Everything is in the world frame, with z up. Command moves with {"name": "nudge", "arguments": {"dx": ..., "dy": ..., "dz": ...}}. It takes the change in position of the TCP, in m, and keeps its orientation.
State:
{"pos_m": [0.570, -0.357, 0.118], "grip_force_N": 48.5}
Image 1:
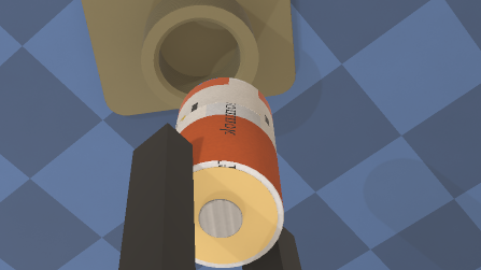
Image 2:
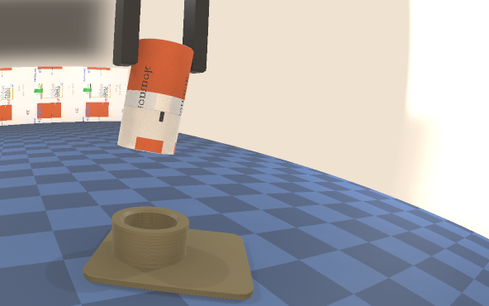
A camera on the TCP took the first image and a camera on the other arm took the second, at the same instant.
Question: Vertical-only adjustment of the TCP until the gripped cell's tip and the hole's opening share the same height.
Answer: {"name": "nudge", "arguments": {"dx": 0.000, "dy": 0.000, "dz": -0.044}}
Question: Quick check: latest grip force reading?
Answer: 48.5 N
